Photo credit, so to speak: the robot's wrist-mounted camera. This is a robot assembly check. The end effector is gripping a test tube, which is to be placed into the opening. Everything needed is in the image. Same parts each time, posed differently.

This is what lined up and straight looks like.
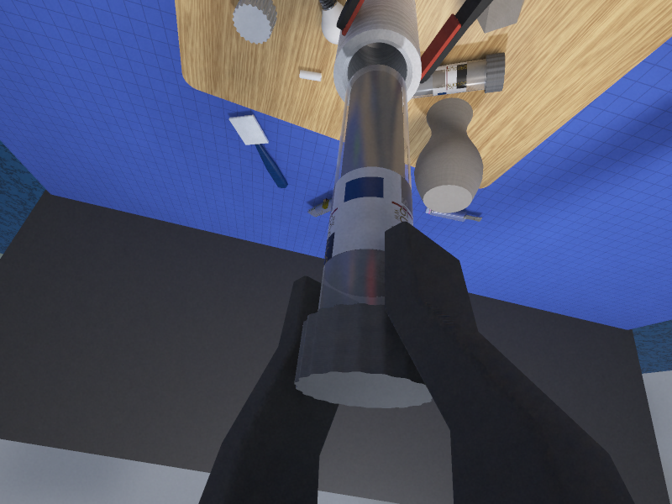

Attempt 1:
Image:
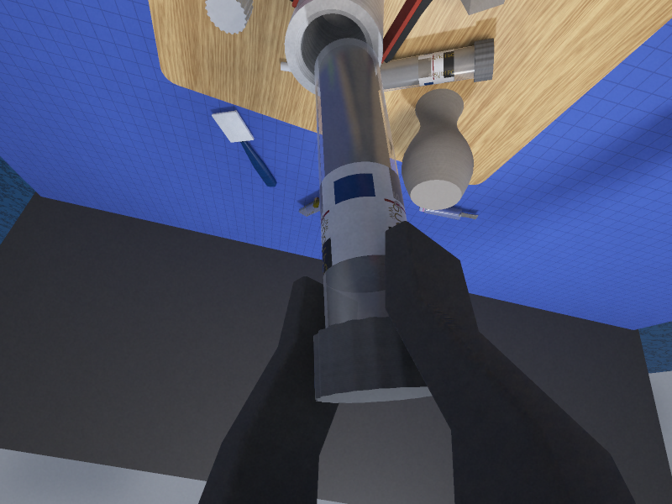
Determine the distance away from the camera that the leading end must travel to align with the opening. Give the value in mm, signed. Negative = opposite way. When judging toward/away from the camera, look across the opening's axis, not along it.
-2.4
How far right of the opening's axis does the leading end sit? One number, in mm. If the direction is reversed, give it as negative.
5.2
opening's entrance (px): (333, 53)
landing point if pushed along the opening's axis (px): (347, 63)
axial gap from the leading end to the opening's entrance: 3.2 mm

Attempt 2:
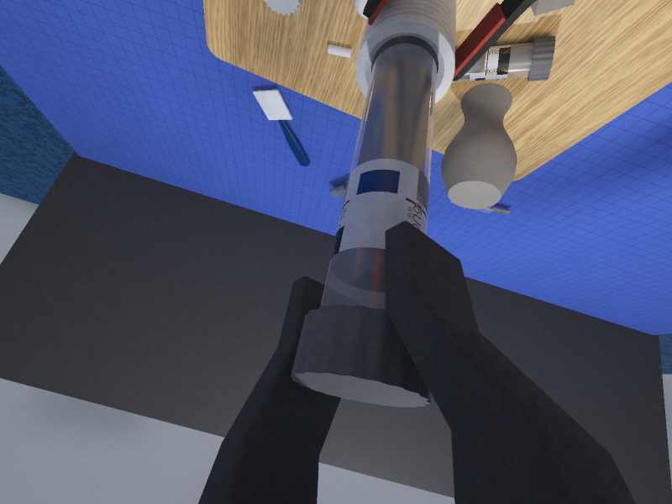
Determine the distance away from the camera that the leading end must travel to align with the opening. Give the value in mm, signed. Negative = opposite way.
-0.3
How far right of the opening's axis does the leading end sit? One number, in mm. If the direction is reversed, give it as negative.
0.1
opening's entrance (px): (403, 73)
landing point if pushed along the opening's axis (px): (404, 74)
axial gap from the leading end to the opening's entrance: 0.1 mm

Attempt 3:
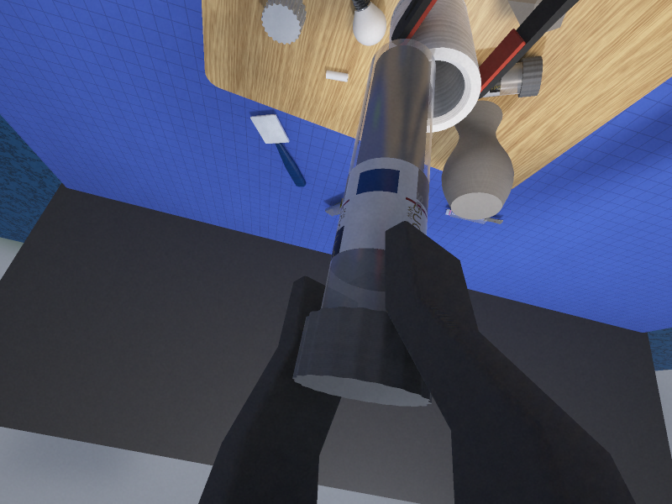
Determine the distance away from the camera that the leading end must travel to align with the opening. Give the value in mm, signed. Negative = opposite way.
12.7
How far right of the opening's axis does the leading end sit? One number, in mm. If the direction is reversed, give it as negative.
-10.0
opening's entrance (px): (432, 94)
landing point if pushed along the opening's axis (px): (402, 65)
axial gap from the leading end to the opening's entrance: 2.8 mm

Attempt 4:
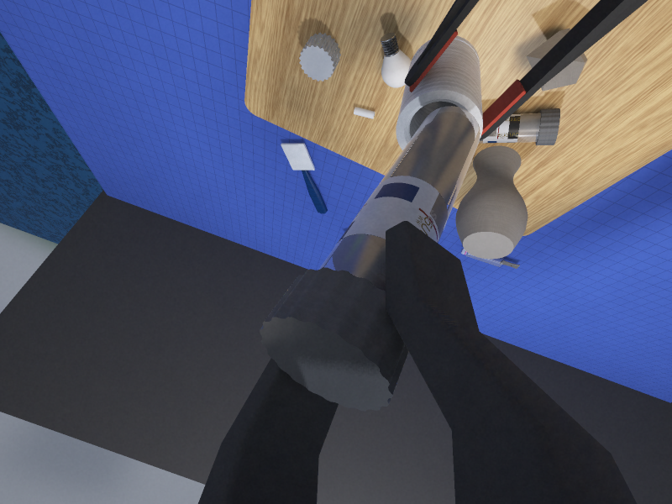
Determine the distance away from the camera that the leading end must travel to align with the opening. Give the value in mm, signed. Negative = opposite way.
3.4
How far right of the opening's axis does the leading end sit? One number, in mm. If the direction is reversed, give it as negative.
4.5
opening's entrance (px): (437, 131)
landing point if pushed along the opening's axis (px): (450, 123)
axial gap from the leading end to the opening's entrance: 8.0 mm

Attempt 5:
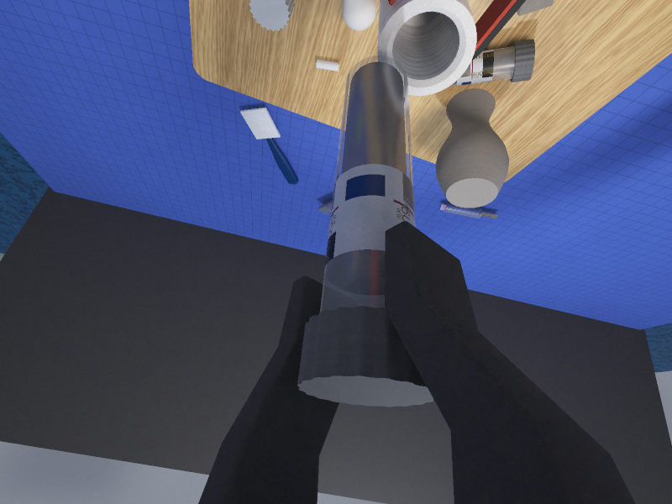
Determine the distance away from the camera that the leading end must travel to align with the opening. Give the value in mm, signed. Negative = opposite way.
-5.5
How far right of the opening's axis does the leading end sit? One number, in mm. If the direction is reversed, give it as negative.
-17.5
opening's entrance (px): (425, 51)
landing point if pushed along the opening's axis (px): (377, 72)
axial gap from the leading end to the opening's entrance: 8.4 mm

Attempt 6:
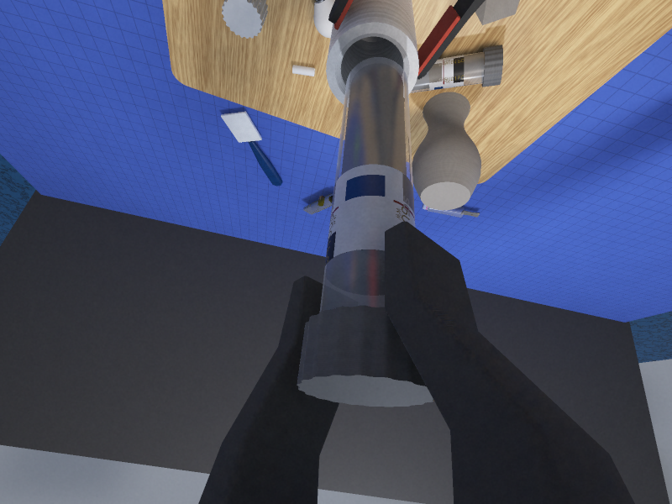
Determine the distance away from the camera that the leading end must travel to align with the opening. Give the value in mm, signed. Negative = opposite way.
-1.8
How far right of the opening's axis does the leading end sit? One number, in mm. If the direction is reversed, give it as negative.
1.9
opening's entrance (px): (371, 72)
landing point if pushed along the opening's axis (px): (376, 77)
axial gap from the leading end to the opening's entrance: 5.9 mm

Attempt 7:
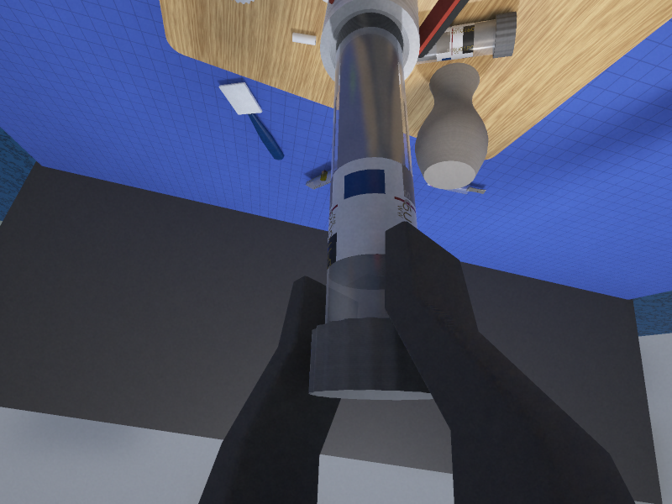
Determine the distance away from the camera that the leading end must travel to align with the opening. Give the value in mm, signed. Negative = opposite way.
0.1
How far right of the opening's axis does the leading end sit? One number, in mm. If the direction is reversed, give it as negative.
0.0
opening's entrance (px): (369, 52)
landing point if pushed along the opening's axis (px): (369, 51)
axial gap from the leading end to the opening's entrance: 3.8 mm
